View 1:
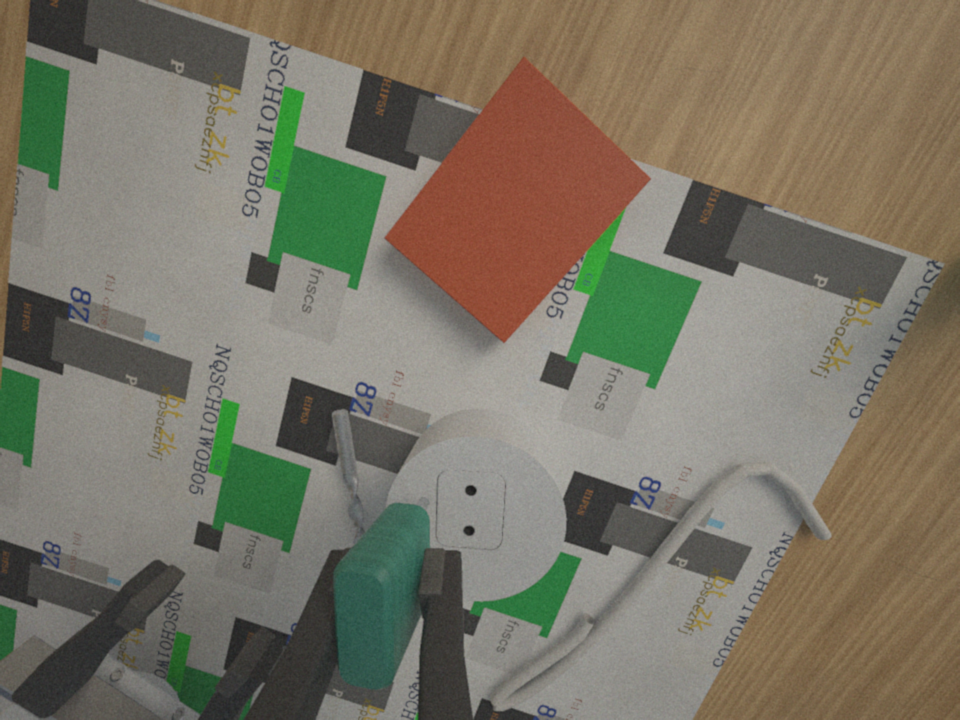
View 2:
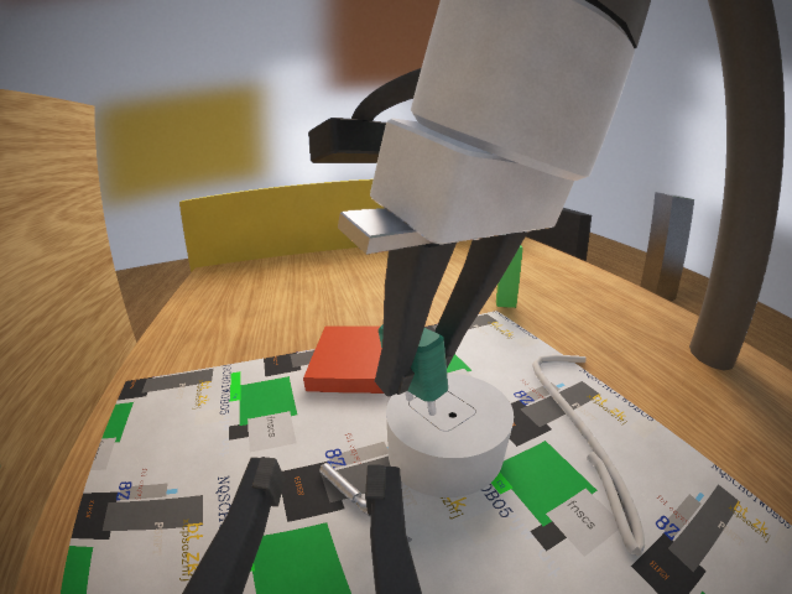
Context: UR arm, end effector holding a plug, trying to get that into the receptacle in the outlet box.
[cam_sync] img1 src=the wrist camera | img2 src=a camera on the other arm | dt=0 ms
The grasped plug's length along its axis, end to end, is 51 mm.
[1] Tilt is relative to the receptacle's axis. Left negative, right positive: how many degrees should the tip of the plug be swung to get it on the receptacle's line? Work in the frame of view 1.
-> -8°

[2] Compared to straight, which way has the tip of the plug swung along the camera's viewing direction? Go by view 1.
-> Away from the camera

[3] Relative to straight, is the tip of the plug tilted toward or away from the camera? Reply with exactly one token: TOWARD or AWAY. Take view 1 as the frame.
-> AWAY

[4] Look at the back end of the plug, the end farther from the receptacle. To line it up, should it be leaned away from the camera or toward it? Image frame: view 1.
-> Away

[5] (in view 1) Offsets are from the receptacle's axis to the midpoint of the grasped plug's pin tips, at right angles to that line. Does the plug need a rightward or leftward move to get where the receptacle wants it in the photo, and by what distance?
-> Rightward, 17.1 mm

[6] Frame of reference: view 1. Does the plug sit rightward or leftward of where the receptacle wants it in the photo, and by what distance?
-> Leftward, 17.1 mm

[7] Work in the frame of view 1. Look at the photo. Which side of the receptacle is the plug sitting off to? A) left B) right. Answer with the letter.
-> A

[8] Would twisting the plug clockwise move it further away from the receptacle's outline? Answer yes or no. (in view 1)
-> No

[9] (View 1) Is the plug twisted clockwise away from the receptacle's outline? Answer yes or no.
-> No

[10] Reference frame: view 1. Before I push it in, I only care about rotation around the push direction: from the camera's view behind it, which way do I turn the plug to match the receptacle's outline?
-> Clockwise
